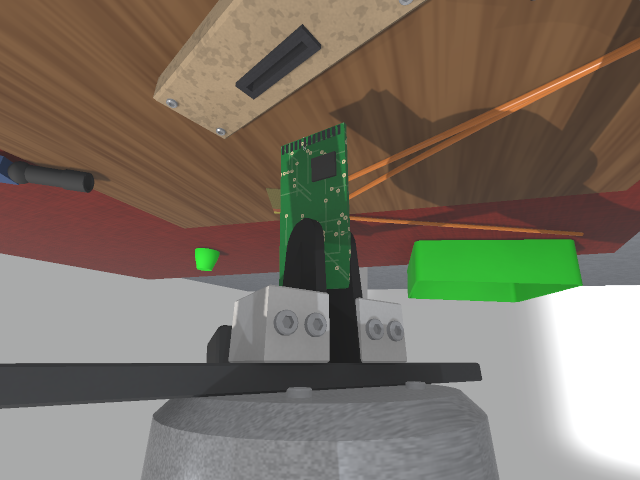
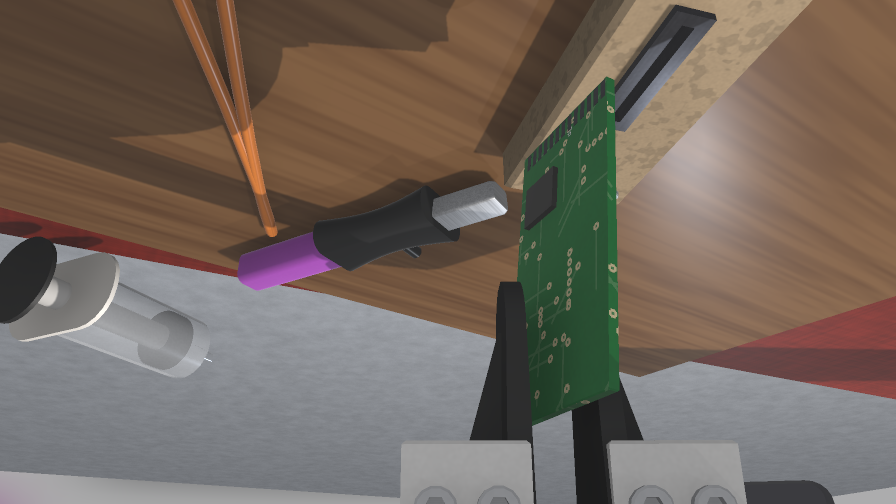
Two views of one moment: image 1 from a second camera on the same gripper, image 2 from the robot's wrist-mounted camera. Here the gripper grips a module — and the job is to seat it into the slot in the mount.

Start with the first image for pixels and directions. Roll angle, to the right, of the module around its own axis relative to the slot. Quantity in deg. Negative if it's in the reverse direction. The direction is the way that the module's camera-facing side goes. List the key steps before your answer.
Across its tip, its midline runs from [282, 146] to [345, 122]
Matched to the slot, that would run from [286, 148] to [341, 120]
So it's rolled about 9° to the right
Answer: +9
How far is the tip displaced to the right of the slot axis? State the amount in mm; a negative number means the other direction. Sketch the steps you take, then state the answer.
Tip at [311, 135], slot at [274, 69]
Gap along the axis ≈ 14.7 mm
Pushed straight in, it lands at [314, 102]
Its miss has a component of 43.3 px to the right
Scale that way ≈ 2.89 px/mm
Offset = 43.3 / 2.89 = 15.0 mm
Answer: +15.0
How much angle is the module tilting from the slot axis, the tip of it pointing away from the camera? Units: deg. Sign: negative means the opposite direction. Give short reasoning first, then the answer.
If it were straight, the module would be seen about 54° from end-on
It's seen about 58° from end-on
Its back end leans 58 - 54 = 4° further from the camera, so its tip points nearer to the camera
Answer: -4
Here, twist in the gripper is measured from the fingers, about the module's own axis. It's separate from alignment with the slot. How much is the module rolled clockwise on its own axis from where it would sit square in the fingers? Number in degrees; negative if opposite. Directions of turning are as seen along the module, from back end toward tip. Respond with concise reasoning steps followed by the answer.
Across its tip, its midline runs from [282, 146] to [345, 122]
Square in the fingers, that would run from [293, 151] to [333, 115]
So it's rolled about 24° clockwise
Answer: +24
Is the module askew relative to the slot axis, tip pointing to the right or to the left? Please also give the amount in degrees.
left, 5°
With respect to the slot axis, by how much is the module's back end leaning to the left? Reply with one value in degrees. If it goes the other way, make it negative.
-5
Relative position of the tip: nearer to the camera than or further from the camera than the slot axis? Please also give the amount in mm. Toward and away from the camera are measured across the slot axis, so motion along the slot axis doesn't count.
further, 11.5 mm
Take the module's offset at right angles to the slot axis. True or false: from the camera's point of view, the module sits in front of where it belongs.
False
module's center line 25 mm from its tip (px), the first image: [312, 202]
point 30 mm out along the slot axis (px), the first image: [263, 147]
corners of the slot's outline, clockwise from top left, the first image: [246, 87], [301, 41], [308, 47], [252, 91]
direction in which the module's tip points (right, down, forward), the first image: [-0.01, -0.98, 0.21]
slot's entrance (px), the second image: [648, 78]
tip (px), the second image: [565, 122]
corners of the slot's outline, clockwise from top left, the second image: [682, 25], [694, 28], [619, 122], [608, 120]
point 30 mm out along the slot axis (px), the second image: [671, 206]
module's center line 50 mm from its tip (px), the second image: [558, 384]
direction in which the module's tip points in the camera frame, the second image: [0.11, -0.86, 0.49]
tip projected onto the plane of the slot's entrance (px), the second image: [559, 62]
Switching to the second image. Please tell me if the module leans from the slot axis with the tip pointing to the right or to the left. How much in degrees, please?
right, 6°
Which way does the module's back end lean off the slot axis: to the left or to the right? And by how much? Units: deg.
left, 6°
